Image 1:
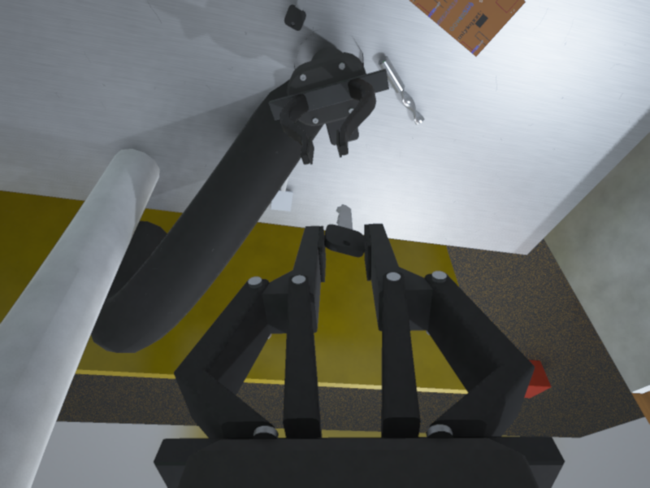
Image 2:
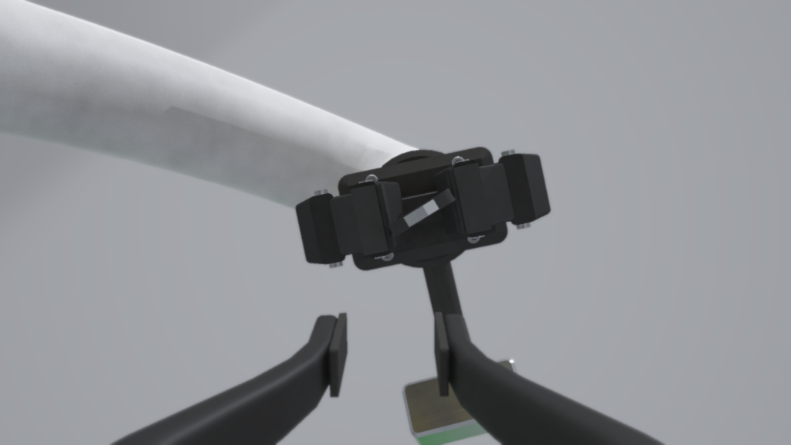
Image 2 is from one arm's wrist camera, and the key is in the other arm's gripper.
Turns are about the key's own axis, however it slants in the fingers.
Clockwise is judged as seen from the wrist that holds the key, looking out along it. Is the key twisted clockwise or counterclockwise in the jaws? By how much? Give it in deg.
20° clockwise
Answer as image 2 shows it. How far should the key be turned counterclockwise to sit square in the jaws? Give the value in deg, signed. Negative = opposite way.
-20
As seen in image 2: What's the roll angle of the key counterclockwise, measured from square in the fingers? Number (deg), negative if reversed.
20
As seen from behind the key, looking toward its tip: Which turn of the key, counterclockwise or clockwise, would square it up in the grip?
counterclockwise
